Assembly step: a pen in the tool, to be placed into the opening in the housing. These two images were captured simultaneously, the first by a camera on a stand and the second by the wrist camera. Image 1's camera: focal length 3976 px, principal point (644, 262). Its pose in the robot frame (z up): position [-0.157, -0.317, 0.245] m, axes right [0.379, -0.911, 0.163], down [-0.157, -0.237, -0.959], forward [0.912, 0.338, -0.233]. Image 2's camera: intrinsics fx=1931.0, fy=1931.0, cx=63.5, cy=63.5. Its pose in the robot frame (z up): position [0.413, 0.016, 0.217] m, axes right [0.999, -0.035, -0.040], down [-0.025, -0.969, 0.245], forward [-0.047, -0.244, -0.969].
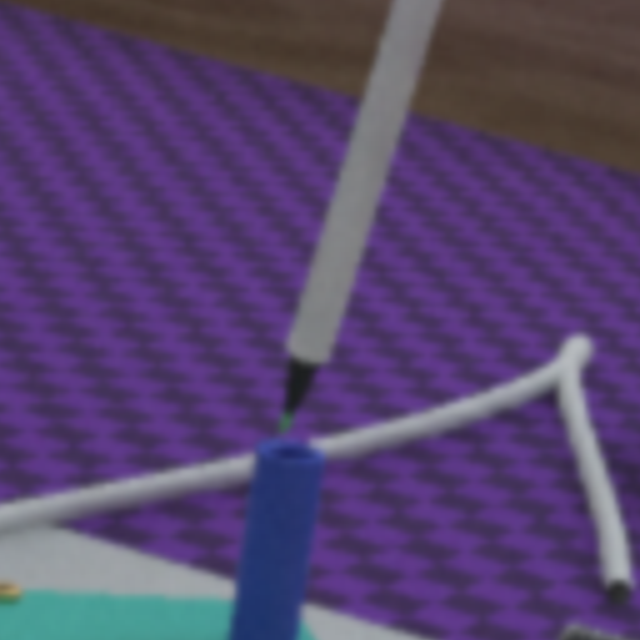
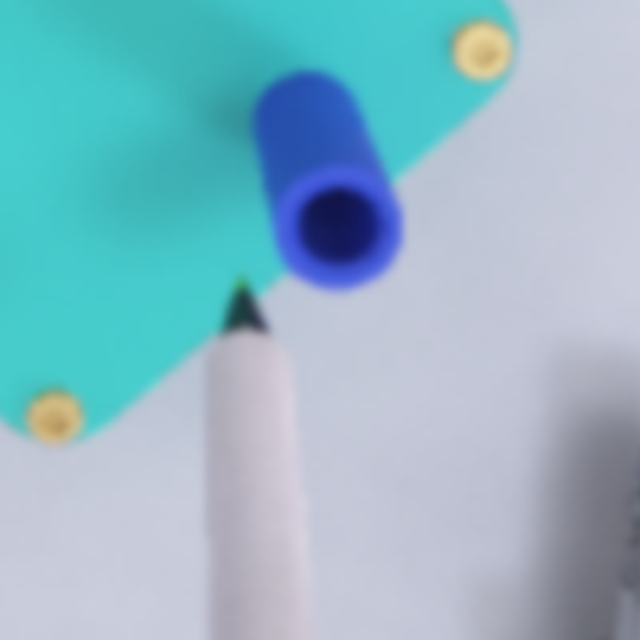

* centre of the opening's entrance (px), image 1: (291, 451)
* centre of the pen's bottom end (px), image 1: (282, 433)
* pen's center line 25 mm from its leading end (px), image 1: (325, 297)
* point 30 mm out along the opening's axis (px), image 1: (316, 280)
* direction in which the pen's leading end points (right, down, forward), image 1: [-0.31, 0.90, 0.31]
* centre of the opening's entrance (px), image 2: (338, 229)
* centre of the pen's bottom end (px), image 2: (241, 276)
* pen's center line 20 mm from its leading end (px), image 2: (248, 403)
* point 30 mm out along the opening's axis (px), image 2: (377, 357)
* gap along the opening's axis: 6 mm
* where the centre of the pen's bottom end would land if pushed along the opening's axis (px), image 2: (238, 254)
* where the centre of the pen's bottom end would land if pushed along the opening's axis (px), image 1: (277, 465)
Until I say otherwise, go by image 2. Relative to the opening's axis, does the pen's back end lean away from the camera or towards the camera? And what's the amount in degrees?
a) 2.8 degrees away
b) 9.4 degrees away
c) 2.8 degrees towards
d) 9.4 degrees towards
b
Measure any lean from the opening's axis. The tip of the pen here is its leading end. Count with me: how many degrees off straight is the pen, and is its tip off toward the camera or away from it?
9.4 degrees, toward the camera.
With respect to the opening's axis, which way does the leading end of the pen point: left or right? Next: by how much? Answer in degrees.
3.1 degrees right
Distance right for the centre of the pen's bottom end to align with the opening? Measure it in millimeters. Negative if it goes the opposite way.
+9
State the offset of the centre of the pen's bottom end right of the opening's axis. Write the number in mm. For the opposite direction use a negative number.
-9
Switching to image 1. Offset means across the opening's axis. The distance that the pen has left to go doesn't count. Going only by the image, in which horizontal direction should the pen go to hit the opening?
Rightward
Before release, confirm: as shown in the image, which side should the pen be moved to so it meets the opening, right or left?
Right
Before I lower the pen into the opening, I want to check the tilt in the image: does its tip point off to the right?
No
